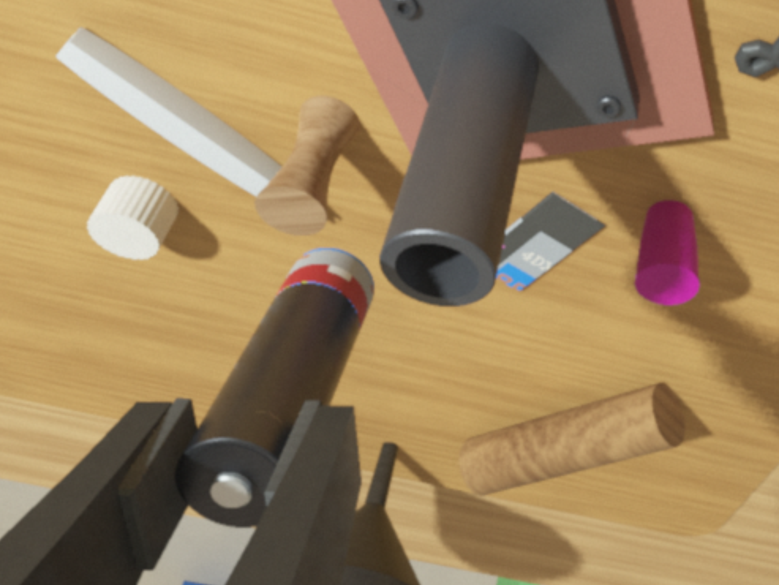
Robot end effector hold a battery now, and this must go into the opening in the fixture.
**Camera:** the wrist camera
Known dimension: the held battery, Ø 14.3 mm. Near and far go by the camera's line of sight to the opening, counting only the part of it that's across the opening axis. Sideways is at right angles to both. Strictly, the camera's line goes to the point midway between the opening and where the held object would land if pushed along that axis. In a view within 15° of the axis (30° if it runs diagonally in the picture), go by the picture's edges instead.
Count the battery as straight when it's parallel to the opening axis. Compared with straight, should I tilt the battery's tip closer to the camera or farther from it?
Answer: Closer to the camera.
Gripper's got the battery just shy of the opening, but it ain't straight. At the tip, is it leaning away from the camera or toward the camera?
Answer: Away
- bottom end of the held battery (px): [333, 283]
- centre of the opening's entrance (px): [437, 271]
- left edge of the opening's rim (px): [395, 259]
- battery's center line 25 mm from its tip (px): [291, 368]
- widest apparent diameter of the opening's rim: 86 px
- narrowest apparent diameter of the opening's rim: 53 px
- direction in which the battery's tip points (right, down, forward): [-0.01, -0.45, 0.89]
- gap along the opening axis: 4.9 mm
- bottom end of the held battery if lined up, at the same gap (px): [431, 293]
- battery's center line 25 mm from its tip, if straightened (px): [287, 410]
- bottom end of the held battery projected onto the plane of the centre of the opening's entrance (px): [340, 261]
